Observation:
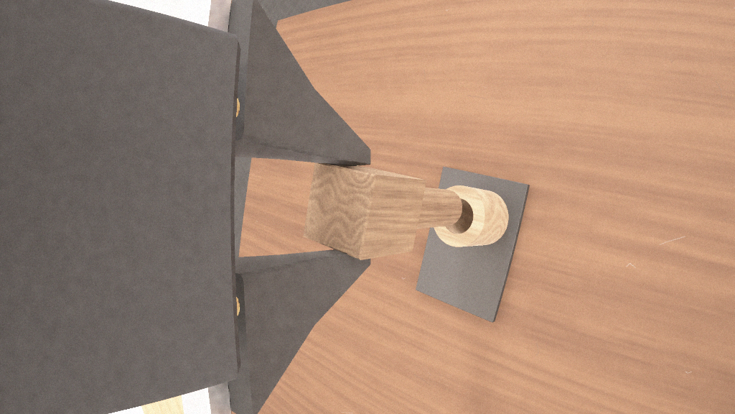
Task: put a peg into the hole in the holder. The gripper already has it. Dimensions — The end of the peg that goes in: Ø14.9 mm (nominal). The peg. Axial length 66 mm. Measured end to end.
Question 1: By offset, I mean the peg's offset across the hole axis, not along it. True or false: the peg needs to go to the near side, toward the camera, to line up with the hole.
False
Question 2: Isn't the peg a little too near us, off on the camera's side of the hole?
Yes
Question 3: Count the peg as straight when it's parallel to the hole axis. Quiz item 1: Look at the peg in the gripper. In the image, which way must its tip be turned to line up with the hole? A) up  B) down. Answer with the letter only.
B
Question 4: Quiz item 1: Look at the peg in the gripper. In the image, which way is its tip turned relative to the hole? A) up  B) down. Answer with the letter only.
A
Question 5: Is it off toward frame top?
Yes
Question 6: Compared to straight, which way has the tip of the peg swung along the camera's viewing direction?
Away from the camera
